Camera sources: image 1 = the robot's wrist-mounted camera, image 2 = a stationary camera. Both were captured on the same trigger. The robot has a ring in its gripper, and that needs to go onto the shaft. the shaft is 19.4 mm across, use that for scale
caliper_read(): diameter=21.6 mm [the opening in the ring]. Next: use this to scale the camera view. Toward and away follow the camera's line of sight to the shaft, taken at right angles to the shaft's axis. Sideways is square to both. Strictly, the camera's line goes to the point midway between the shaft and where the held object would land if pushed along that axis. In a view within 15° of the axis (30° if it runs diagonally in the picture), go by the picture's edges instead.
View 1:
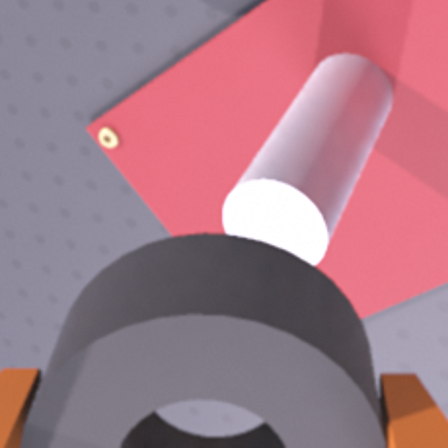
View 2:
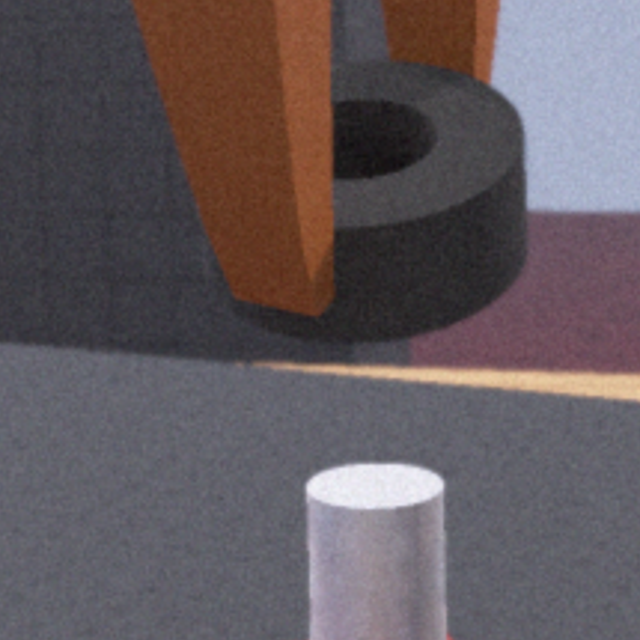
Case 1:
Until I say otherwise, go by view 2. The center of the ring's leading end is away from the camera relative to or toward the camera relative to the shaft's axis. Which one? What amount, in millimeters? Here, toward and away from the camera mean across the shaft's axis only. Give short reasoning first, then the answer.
View 2: leading end at [366, 251], shaft at [375, 485]
View 1: leading end at [214, 372], shaft at [273, 227]
Let g be the gap along the axis, d the offset away from view 2's camera, and s the offset to the right in view 2
s ≈ -0.4 mm
In view 2 it looks 31.8 mm out along the axis: 0.95 g + 0.32 d = 31.8
In view 1 it looks 2.8 mm across the axis (right is positive): -0.62 d - 0.78 s = 2.8
Solving: g = 34.8 mm, d = -4.0 mm
Answer: Toward, 4.0 mm
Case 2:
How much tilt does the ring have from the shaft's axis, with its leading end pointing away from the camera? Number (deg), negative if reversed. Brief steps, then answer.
If it were straight, the ring would be seen about 78° from end-on
It's seen about 57° from end-on
Its rear end leans 78 - 57 = 21° toward the camera, so its leading end points away from the camera
Answer: 21
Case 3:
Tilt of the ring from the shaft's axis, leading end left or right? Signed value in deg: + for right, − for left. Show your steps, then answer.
Leading end at [366, 251]
10 mm back along its center line: [361, 189]
If it were straight, that would be at [364, 179]
The difference has a component of 3.6 px left
At about 7.36 px/mm, that's 3.6 / 7.36 = 0.5 mm
Its rear end leans asin(0.5 / 10) = 3° that way, so its leading end points right
Answer: 3
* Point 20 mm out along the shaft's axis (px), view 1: [231, 303]
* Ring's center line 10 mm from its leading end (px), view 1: [208, 425]
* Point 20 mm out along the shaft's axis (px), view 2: [371, 349]
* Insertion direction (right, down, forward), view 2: [0.03, 0.99, 0.17]
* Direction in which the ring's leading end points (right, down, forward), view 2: [0.08, 0.86, 0.50]
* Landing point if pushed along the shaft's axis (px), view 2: [372, 494]
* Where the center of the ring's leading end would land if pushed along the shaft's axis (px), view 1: [293, 225]
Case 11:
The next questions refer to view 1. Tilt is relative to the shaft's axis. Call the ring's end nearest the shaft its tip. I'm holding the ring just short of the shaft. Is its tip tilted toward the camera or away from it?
Away from the camera.
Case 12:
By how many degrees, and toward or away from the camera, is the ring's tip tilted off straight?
14 degrees, away from the camera.
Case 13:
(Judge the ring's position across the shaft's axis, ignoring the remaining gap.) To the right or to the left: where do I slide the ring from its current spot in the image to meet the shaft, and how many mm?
To the left, 2.8 mm
